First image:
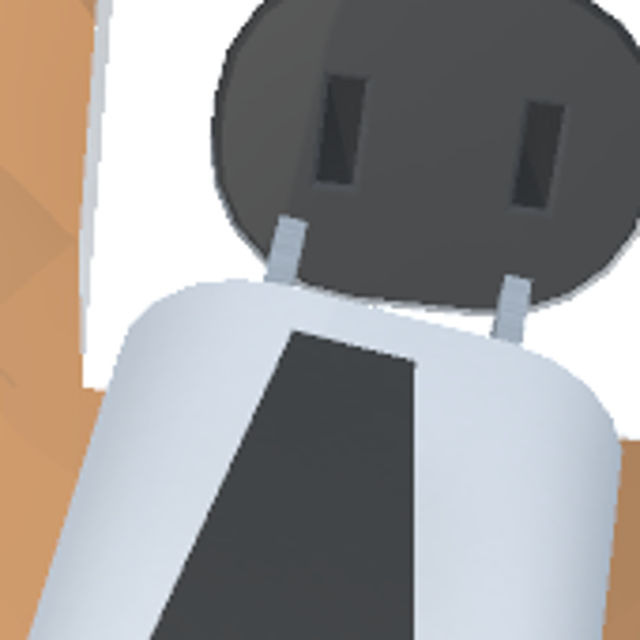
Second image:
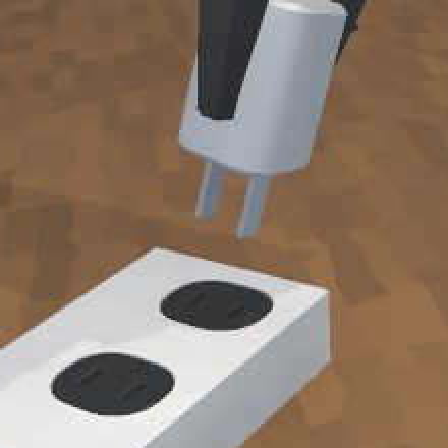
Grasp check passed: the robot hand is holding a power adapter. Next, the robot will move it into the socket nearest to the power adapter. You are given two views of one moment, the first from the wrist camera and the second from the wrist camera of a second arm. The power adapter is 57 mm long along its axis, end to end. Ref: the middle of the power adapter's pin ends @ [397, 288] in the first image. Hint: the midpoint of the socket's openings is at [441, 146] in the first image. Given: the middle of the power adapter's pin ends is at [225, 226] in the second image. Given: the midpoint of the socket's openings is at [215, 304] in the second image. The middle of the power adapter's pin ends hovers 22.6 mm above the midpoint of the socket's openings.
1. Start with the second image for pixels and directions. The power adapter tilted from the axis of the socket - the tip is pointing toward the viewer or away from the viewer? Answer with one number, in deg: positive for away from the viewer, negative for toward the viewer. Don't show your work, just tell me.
-4
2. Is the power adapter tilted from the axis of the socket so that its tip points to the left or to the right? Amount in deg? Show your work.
Tip at [225, 226]
50 mm back along its center line: [274, 22]
If it were straight, that would be at [208, 20]
The difference has a component of 66.8 px to the right
At about 4.56 px/mm, that's 66.8 / 4.56 = 14.6 mm
Its back end leans asin(14.6 / 50) = 17° that way, so its tip points to the left
Answer: Left, 17 deg
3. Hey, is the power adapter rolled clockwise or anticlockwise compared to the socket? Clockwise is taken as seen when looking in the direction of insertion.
Clockwise
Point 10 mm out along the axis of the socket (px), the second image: [212, 268]
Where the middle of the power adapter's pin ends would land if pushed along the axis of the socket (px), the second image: [232, 309]
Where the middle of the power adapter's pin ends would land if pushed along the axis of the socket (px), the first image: [360, 128]
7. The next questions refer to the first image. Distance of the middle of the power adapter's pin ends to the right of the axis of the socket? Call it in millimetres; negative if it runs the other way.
-4.7
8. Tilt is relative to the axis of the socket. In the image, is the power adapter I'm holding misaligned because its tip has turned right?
Yes
